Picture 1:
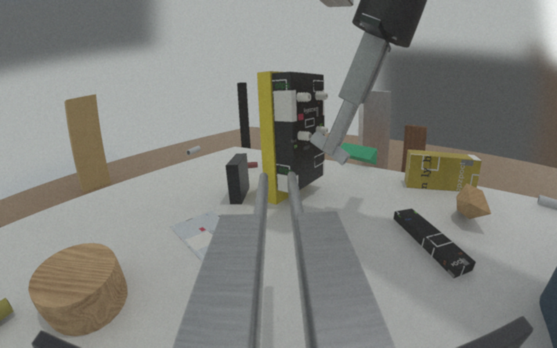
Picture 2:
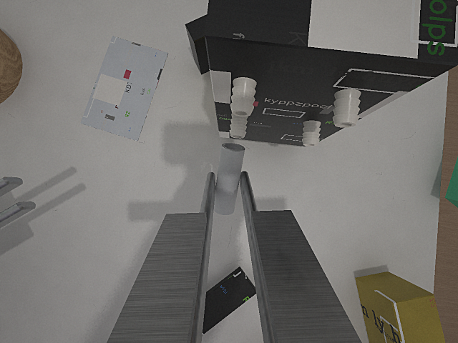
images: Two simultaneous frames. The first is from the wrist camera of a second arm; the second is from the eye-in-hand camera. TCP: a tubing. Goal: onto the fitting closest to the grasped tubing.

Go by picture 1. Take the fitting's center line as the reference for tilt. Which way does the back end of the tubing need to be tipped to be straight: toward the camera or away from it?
The back end needs to be tipped toward the camera.
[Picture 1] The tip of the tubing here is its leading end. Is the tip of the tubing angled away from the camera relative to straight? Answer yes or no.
no
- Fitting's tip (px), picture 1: (310, 136)
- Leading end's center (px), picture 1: (314, 136)
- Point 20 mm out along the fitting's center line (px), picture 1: (327, 138)
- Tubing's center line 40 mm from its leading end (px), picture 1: (345, 159)
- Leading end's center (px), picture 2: (233, 146)
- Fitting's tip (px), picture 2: (237, 136)
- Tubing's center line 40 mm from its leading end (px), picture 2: (224, 207)
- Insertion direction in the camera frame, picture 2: [0.11, -0.99, 0.08]
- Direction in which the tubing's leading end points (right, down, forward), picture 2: [0.13, -0.90, -0.41]
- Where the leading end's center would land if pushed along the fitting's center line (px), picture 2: (234, 136)
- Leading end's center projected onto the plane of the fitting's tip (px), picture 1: (309, 136)
